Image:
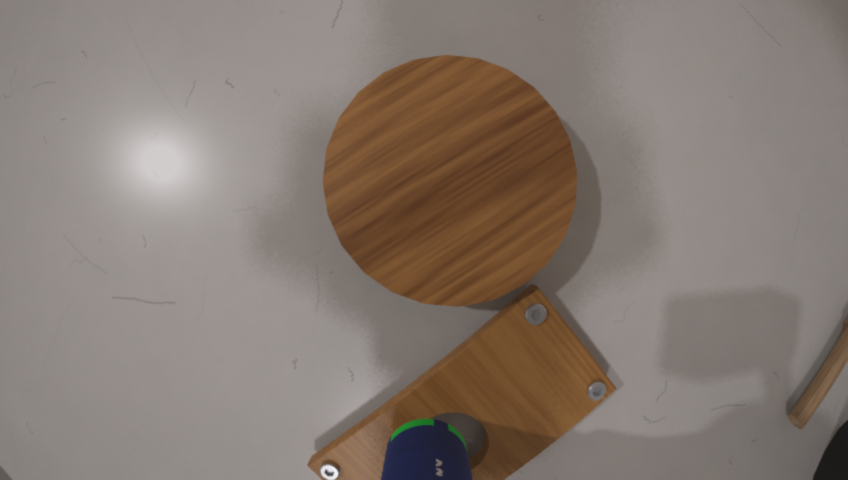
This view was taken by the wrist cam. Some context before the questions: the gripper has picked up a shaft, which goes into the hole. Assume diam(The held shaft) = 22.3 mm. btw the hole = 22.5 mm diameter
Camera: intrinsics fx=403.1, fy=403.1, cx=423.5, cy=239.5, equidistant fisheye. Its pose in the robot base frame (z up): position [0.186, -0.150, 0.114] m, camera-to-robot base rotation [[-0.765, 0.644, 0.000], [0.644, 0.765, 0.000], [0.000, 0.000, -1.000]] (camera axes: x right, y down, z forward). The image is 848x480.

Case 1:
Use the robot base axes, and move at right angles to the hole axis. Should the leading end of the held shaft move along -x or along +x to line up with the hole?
-x
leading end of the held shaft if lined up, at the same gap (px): [453, 458]
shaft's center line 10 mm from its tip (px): [426, 472]
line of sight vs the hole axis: 29 degrees

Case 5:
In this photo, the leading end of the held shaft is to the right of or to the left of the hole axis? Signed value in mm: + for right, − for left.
-7.3

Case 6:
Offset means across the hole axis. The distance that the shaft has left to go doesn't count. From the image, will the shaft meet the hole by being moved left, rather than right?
No

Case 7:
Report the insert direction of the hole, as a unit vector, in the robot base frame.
[0.00, 0.00, -1.00]
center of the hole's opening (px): [451, 445]
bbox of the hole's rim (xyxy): [413, 412, 488, 475]

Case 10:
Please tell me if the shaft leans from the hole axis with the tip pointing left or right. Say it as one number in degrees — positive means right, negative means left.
0

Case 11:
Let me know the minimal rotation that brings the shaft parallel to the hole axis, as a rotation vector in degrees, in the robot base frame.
[0, 0, 0]
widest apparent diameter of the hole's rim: 75 px
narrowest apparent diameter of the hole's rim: 63 px
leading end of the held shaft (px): [426, 453]
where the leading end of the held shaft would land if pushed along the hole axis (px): [426, 440]
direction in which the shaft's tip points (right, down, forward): [0.00, 0.00, 1.00]

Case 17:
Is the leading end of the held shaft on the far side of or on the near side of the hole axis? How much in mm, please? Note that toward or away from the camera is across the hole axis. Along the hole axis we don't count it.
near side, 2.4 mm

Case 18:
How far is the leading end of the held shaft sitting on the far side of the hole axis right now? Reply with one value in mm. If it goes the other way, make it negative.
-2.4
